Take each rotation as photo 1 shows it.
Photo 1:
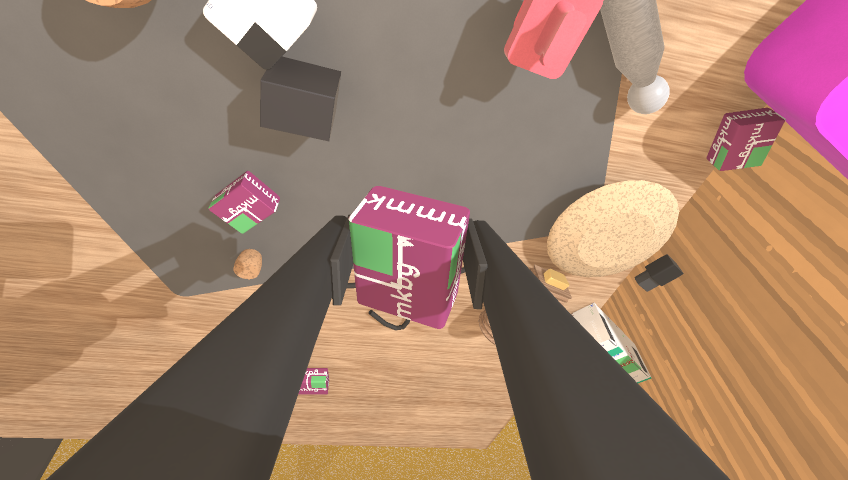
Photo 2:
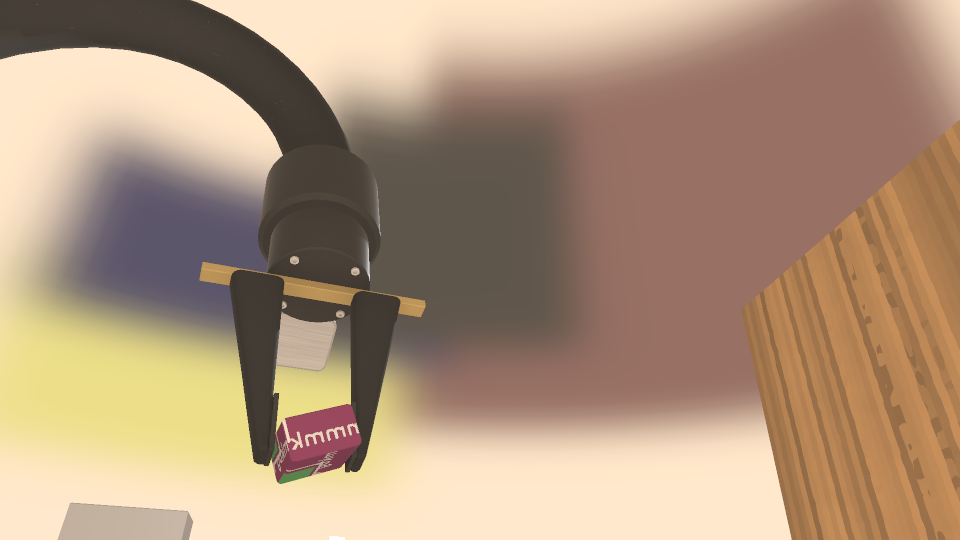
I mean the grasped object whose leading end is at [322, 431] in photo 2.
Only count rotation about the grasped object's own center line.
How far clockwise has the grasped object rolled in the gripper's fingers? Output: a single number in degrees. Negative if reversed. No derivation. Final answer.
+20
